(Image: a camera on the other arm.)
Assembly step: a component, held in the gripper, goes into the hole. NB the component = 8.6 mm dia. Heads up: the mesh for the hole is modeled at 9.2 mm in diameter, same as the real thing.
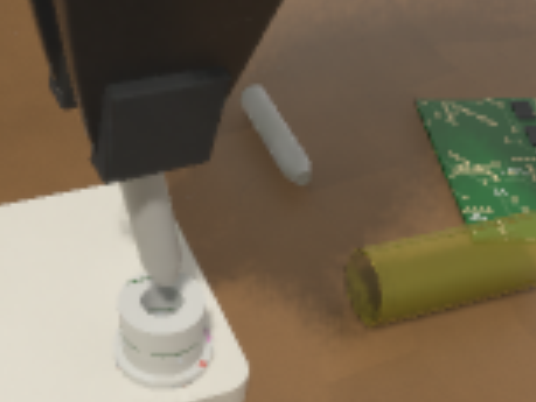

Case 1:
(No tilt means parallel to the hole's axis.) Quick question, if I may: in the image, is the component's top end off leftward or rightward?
It is off 10° leftward.
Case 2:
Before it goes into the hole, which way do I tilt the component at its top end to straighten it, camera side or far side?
Camera side
